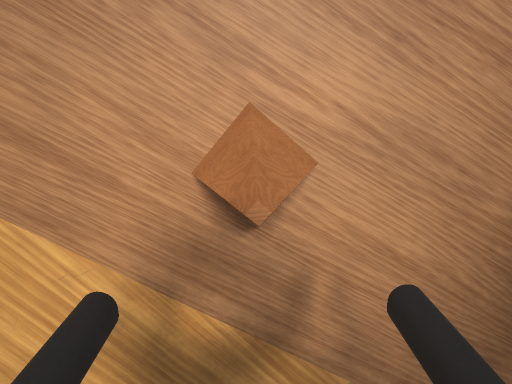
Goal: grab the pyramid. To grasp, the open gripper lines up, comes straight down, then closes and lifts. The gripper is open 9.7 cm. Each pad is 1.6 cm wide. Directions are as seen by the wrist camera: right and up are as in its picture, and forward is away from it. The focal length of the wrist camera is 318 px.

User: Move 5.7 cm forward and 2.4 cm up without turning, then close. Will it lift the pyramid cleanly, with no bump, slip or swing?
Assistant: No

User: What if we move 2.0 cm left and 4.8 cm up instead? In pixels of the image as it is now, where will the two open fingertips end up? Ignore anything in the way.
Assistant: (65, 175) and (332, 170)

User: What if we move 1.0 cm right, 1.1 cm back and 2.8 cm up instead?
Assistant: (135, 235) and (429, 229)

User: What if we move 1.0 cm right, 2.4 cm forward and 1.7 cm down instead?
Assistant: (166, 328) and (386, 322)

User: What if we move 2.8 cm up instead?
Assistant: (119, 232) and (386, 226)

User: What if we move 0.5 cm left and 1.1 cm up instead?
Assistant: (105, 277) and (372, 271)

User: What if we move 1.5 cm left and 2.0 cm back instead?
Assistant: (40, 332) and (363, 324)
